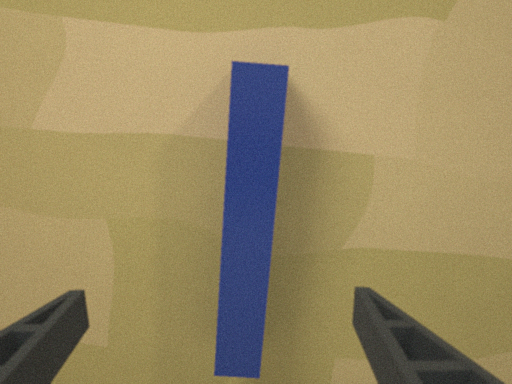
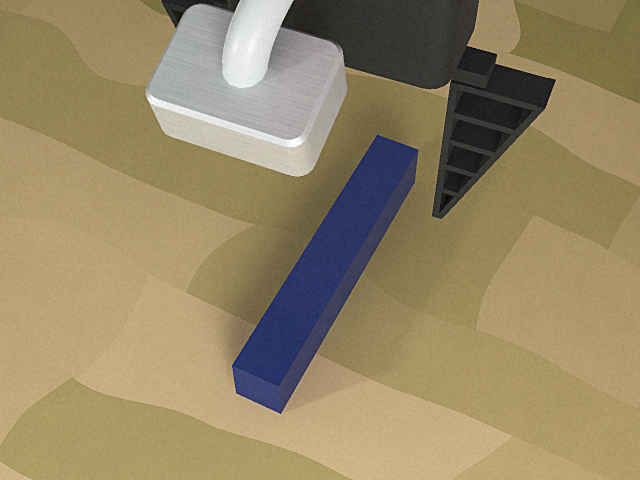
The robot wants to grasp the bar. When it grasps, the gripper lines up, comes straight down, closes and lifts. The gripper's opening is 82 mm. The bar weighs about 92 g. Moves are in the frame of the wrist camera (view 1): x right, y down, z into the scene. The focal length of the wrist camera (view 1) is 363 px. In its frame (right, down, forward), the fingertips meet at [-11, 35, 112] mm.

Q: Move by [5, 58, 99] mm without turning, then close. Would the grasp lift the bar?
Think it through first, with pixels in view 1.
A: Open fingertips: [174, 353] and [315, 351]
Their height above the table: 7 mm
Way in: clear.
The fingers overlap it by 20 mm from their tips.
Width at the pads: 23 mm
Once gripped, the pads press on it head-on.
Weight: about 92 g
Center of mass: [247, 228], 77 mm horizontally from the middle of where it's gripped
The pads can hold that.
Answer: Yes

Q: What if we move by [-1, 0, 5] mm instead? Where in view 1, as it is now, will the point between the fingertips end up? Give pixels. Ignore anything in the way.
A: [218, 301]
